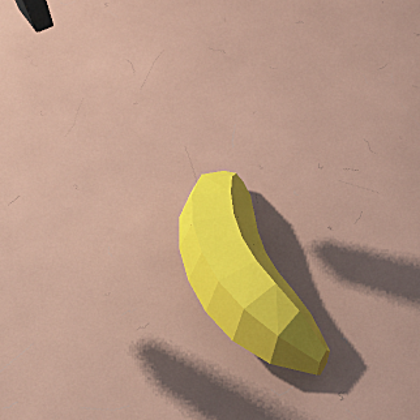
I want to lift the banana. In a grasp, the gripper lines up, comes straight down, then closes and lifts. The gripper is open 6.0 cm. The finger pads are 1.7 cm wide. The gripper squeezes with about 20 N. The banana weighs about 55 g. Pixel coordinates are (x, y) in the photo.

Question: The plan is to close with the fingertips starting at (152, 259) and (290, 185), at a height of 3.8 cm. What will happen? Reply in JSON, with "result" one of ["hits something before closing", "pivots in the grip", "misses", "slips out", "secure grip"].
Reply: {"result": "misses"}
